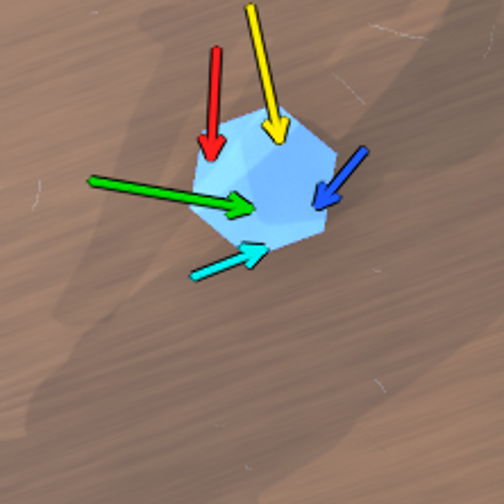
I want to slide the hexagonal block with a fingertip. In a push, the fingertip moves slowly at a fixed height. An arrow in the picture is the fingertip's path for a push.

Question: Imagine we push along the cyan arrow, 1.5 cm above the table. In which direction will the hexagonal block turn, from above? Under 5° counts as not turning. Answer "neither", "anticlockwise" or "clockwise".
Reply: anticlockwise
